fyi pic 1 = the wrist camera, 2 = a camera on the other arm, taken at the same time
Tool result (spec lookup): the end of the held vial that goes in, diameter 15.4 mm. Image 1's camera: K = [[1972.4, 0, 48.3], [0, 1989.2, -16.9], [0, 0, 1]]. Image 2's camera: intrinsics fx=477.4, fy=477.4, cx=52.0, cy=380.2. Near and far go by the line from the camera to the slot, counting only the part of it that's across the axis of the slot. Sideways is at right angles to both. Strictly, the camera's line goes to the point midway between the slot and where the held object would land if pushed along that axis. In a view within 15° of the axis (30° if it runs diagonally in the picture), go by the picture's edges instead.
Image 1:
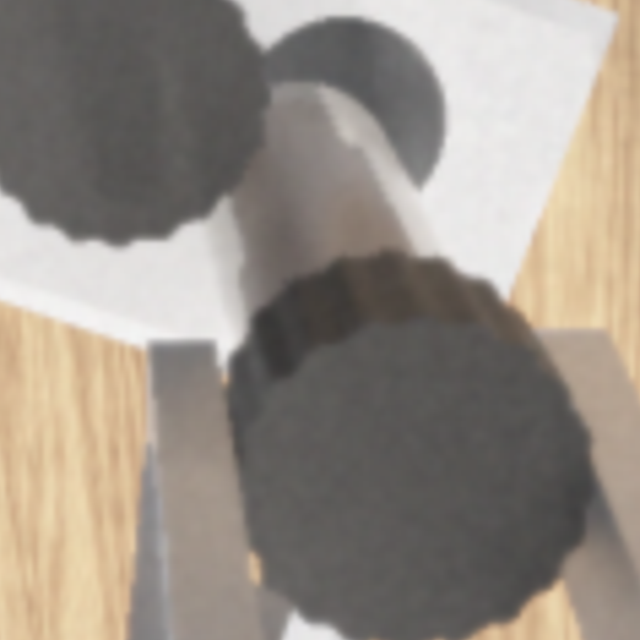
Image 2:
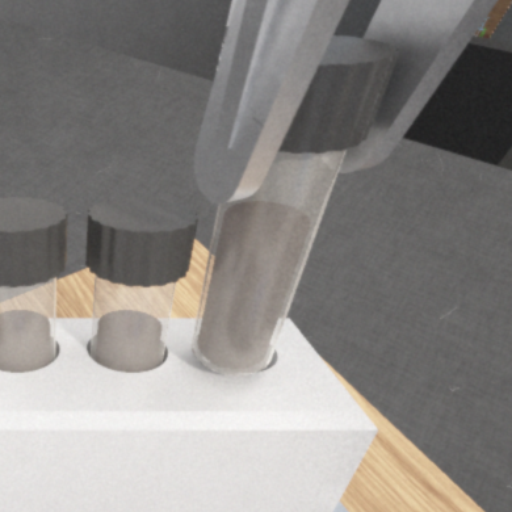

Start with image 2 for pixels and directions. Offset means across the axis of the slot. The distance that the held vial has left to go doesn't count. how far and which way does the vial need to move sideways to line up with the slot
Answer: 1 mm right
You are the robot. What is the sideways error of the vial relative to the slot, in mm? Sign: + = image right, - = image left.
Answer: -1 mm
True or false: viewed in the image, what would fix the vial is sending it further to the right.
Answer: True
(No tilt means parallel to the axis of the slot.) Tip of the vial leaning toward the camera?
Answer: No
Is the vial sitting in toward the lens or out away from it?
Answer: in
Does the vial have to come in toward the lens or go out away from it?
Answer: out
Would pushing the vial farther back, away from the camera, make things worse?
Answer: No
